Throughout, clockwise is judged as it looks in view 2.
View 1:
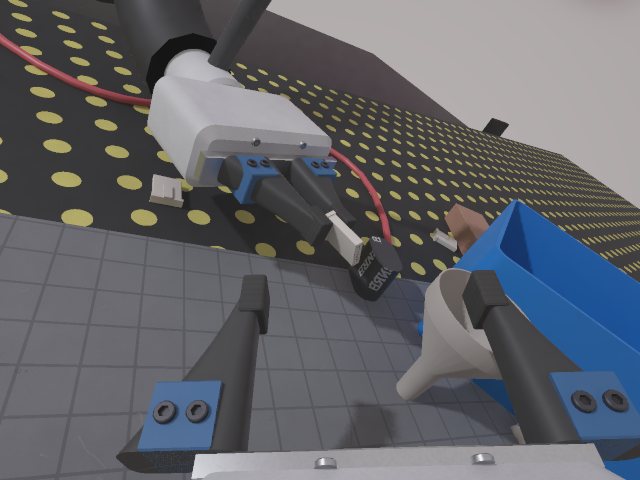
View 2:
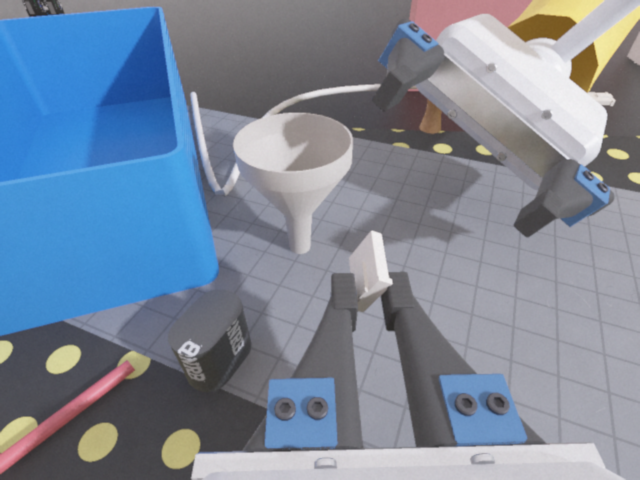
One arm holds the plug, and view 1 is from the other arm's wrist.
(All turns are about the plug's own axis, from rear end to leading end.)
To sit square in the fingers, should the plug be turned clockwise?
no
